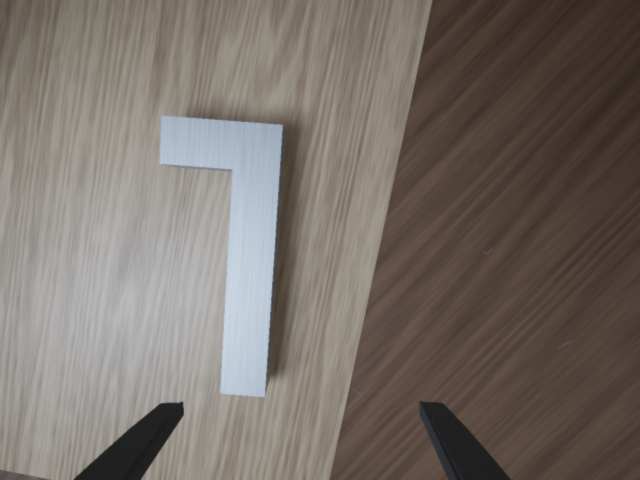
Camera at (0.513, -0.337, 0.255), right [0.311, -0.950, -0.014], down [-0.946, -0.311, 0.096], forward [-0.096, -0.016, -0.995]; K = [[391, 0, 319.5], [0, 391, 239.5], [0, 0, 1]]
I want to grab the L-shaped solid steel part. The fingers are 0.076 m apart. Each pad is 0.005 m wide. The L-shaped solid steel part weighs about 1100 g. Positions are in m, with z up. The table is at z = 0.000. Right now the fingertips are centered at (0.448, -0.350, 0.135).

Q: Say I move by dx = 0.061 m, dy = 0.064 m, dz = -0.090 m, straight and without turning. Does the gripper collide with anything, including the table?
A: No

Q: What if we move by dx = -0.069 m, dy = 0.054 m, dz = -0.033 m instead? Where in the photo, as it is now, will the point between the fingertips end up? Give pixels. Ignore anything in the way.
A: (134, 476)

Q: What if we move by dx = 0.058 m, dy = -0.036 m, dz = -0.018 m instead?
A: (449, 264)
